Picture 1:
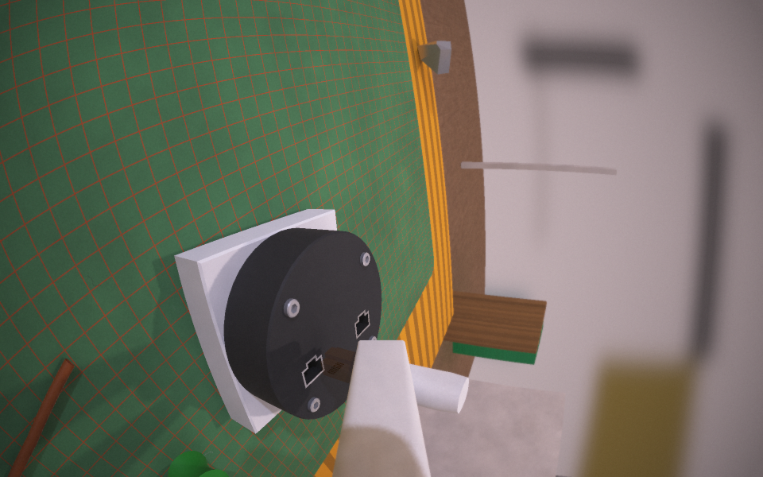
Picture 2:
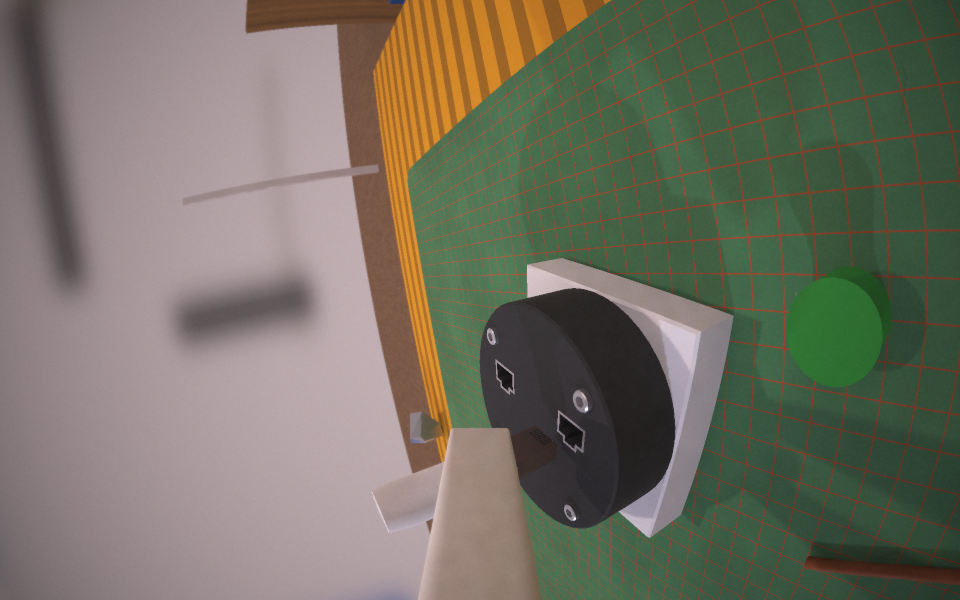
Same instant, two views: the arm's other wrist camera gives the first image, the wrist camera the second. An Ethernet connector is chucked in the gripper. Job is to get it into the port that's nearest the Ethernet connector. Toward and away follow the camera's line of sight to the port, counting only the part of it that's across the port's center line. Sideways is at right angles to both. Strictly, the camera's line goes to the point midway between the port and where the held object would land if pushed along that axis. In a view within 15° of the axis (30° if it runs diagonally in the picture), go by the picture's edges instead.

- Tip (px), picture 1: (329, 360)
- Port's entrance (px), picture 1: (313, 371)
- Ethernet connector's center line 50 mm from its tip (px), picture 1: (448, 392)
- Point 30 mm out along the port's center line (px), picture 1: (377, 392)
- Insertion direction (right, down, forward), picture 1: [-0.89, -0.07, 0.44]
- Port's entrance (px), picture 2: (570, 431)
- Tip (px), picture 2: (546, 442)
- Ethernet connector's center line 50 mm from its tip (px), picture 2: (398, 505)
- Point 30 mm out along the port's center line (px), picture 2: (484, 466)
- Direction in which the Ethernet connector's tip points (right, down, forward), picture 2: [0.87, -0.24, 0.42]
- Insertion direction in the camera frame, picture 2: [0.89, -0.20, 0.40]
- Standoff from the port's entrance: 6.0 mm
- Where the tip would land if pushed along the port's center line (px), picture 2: (561, 435)
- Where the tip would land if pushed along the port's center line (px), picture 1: (318, 356)
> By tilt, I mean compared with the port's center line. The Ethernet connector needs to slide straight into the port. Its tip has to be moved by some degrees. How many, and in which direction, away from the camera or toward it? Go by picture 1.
3 degrees, toward the camera.
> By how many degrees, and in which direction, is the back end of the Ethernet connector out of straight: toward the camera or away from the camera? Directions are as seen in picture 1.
3°, toward the camera
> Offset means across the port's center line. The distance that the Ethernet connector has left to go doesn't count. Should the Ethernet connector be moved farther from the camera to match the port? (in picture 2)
No
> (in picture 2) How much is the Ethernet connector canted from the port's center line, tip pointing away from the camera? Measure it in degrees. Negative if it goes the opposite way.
0
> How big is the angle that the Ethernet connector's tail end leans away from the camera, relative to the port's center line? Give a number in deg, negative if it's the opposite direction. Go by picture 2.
0
